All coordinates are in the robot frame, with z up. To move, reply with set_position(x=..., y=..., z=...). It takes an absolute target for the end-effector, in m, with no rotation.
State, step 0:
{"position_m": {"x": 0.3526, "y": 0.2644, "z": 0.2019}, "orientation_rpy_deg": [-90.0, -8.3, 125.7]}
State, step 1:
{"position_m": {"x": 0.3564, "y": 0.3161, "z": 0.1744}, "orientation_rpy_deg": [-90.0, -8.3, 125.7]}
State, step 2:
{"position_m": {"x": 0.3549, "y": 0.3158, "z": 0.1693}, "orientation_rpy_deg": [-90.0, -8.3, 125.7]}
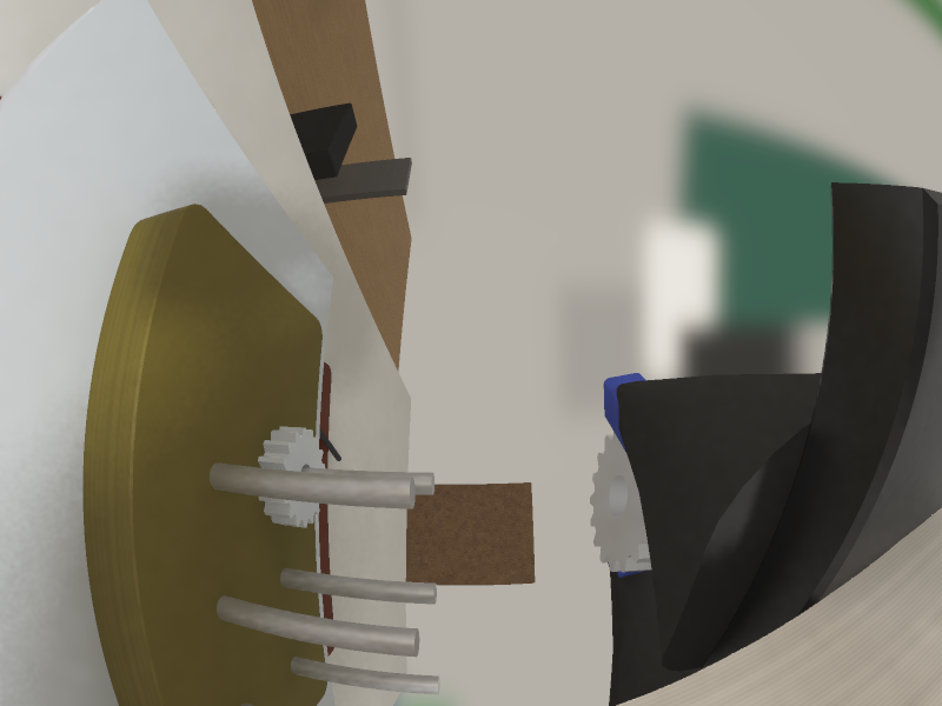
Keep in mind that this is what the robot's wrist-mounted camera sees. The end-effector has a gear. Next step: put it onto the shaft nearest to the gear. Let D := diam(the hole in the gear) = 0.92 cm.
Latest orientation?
[-90.0, -8.3, 125.7]
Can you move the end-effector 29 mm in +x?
set_position(x=0.3839, y=0.3158, z=0.1693)
